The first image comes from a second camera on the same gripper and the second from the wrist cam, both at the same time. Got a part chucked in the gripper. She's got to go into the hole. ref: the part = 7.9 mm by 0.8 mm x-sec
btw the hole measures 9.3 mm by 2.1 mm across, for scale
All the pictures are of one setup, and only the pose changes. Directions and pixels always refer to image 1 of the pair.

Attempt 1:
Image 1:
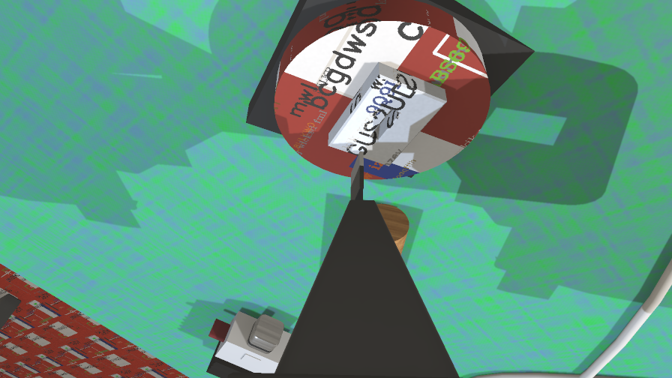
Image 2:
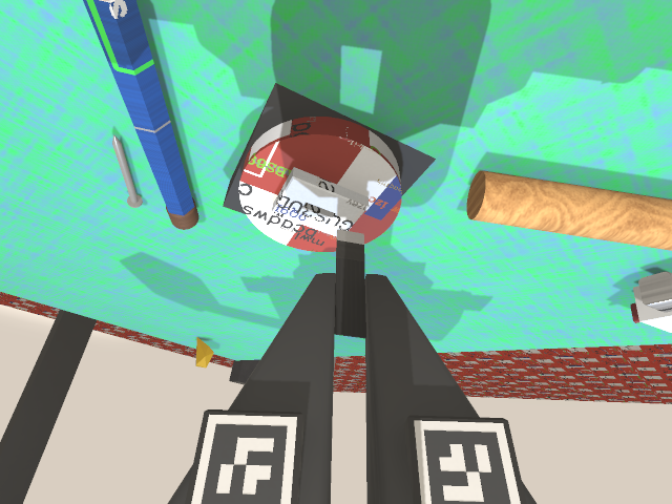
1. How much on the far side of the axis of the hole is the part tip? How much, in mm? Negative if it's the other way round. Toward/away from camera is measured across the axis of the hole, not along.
9

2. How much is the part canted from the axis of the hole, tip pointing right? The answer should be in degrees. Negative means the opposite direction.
1.0
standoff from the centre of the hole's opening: 3 mm

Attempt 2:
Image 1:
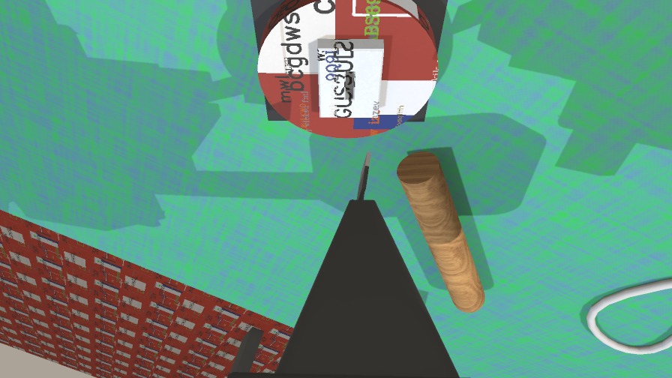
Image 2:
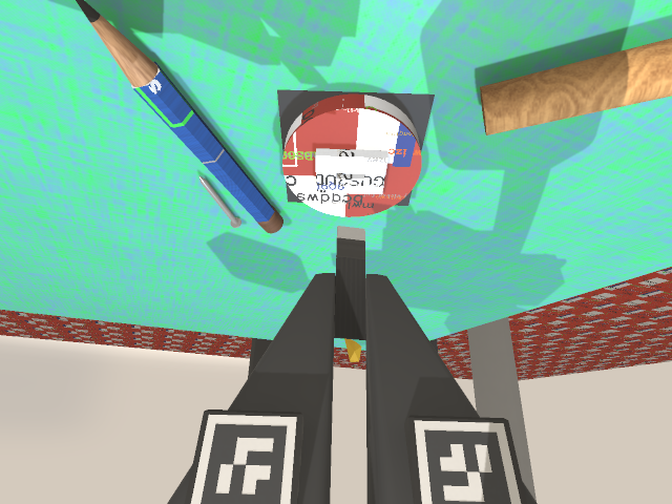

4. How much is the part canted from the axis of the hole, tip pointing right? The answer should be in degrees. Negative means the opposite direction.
7.9
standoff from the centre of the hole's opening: 26 mm

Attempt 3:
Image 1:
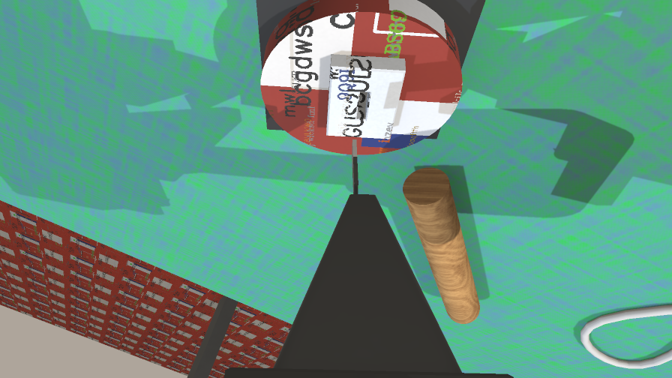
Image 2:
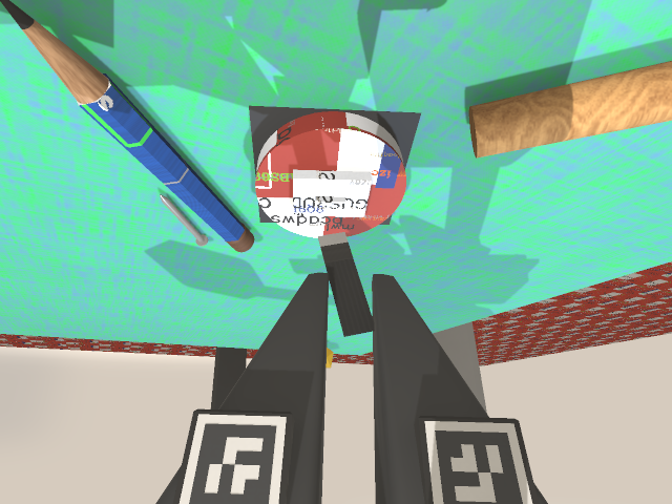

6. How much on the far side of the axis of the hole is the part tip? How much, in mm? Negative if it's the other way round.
0

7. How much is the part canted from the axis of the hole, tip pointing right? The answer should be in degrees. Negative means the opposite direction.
-2.5
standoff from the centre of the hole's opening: 12 mm

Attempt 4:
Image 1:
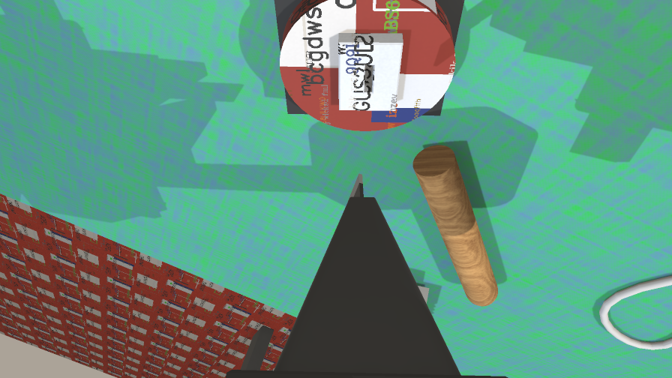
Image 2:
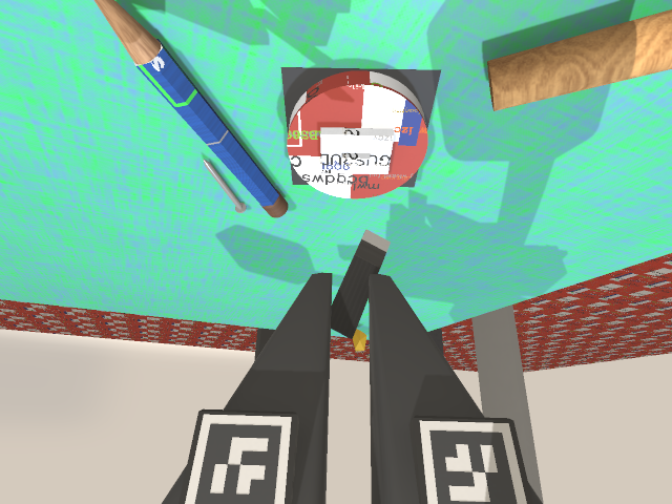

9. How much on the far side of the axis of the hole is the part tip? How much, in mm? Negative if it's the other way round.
6

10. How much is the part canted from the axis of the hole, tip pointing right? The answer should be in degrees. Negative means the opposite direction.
-1.7
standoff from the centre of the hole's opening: 31 mm
